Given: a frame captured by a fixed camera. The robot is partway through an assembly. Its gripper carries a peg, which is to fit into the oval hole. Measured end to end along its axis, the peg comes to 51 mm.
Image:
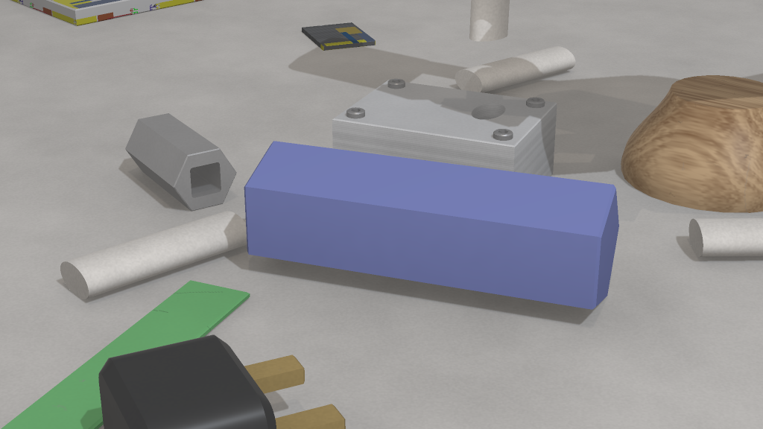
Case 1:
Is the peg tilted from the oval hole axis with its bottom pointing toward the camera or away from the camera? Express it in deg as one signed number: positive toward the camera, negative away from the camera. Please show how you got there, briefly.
If it were straight, the peg would be seen about 74° from end-on
It's seen about 77° from end-on
Its upper end leans 77 - 74 = 3° away from the camera, so its bottom points toward the camera
Answer: 3

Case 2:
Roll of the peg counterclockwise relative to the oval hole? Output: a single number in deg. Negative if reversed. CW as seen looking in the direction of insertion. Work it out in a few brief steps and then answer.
Across its bottom, its midline runs from (475,34) to (501,38)
Matched to the oval hole, that would run from (474,34) to (503,38)
So it's rolled about 13° clockwise
Answer: -13

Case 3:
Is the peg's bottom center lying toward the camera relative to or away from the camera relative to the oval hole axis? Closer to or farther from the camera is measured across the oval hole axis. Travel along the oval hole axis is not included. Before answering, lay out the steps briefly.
Bottom at (488,36), oval hole at (488,111)
Gap along the axis ≈ 24.9 mm
Pushed straight in, it lands at (486,114)
Its miss has a component of 3.0 px toward the camera
Scale that way ≈ 1.06 px/mm
Offset = 3.0 / 1.06 = 2.8 mm
Answer: Toward

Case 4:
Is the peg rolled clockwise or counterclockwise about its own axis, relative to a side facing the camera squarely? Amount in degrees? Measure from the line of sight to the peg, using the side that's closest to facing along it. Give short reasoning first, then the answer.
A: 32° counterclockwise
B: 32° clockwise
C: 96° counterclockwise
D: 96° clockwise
Across its bottom, its midline runs from (475,34) to (501,38)
Square to the camera, that would run from (473,35) to (504,37)
So it's rolled about 32° clockwise
Answer: B

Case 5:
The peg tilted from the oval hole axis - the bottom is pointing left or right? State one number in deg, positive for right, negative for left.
-1

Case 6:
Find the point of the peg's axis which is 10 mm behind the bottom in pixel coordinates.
(490,3)

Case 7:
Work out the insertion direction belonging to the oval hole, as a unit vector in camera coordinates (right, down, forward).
[0.00, 0.91, 0.41]

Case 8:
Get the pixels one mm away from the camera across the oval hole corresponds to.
1.1

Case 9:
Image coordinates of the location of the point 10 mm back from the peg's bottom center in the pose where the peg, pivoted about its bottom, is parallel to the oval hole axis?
(489,4)

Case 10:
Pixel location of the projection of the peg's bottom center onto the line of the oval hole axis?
(491,34)
